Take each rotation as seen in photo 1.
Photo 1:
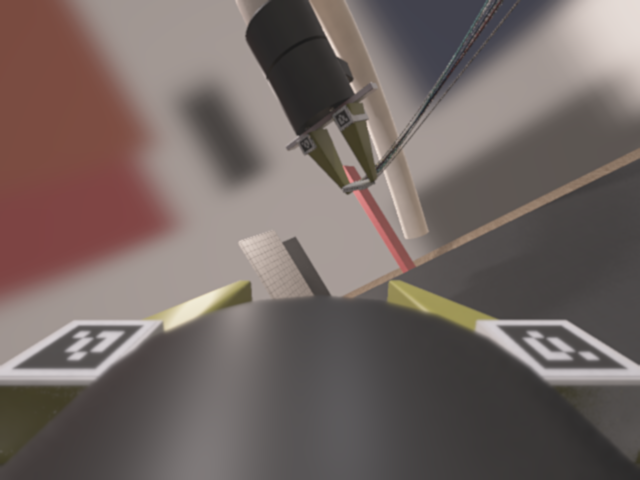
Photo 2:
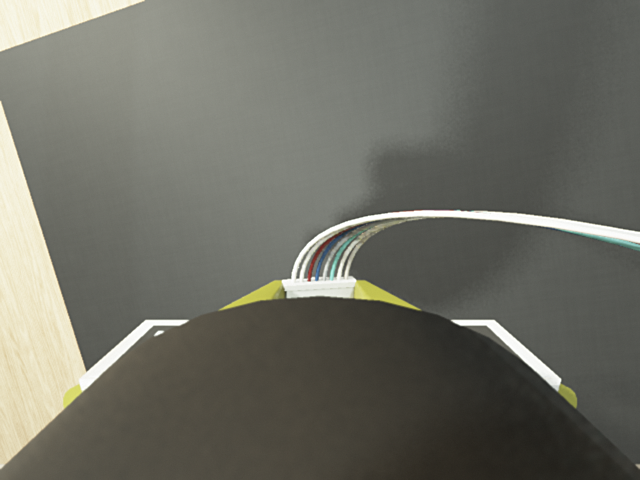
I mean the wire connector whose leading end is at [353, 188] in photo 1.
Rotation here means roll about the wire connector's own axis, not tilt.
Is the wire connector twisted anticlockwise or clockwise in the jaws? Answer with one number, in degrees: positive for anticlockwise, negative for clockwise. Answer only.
-16
